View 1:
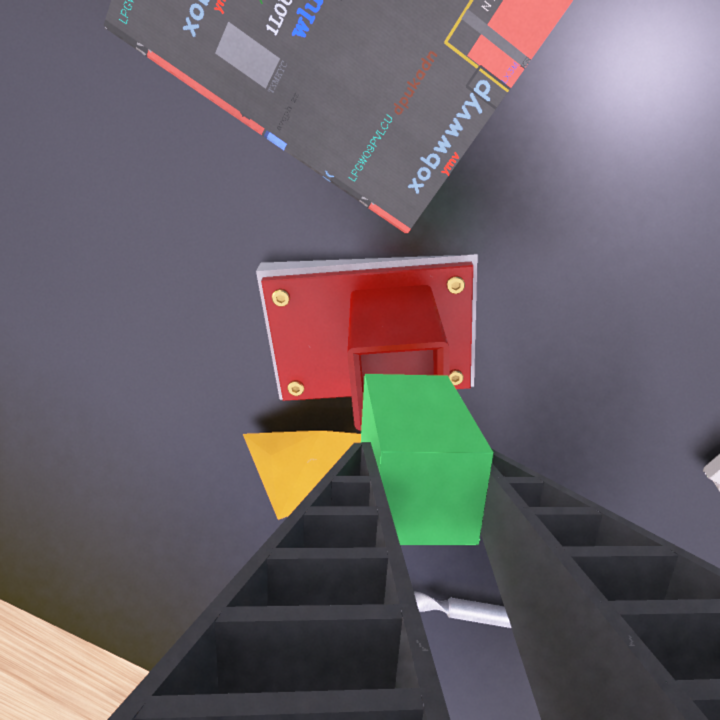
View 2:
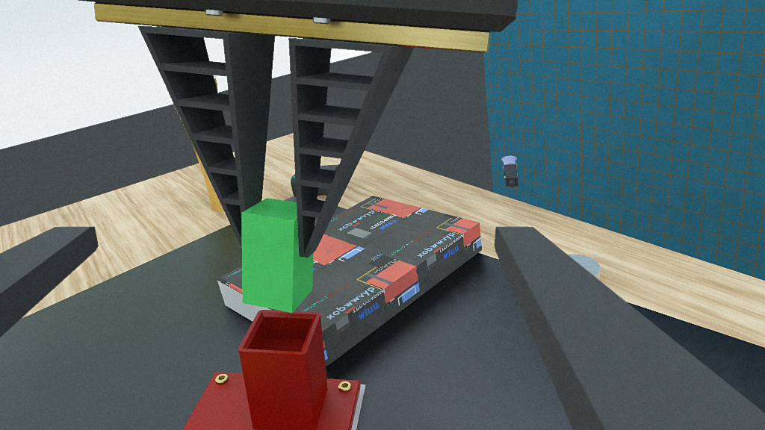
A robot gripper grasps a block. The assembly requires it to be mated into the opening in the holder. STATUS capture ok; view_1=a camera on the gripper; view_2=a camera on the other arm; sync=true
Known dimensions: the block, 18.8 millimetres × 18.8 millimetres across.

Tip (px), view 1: (403, 412)
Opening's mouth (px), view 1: (400, 388)
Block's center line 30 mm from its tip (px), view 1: (428, 488)
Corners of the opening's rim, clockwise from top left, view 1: (358, 357), (438, 352), (438, 417), (364, 421)
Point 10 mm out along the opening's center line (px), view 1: (402, 410)
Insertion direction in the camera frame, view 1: [0.00, -0.48, 0.87]
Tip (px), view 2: (278, 296)
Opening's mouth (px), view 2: (281, 330)
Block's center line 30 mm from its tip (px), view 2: (279, 218)
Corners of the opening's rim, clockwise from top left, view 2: (263, 313), (312, 316), (300, 349), (246, 346)
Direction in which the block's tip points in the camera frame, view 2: [-0.07, 0.95, 0.32]
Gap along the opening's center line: 13.8 mm
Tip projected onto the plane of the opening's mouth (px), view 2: (282, 327)
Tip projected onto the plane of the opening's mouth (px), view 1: (399, 381)
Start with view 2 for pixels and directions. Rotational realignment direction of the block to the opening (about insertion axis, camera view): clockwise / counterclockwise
counterclockwise
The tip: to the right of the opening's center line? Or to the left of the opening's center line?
Right
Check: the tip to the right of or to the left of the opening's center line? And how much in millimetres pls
Right, 0.7 mm
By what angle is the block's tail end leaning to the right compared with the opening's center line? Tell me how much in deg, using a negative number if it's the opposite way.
+7.5
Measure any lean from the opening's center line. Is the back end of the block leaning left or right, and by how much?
Right, 7.5°
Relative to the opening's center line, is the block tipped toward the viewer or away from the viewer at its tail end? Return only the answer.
Away
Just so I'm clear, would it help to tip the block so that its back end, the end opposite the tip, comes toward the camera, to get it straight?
Yes
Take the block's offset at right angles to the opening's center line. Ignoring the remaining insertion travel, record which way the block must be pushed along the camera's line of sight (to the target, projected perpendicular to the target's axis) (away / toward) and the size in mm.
Toward, 2.0 mm
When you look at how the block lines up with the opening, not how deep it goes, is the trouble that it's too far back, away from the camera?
Yes
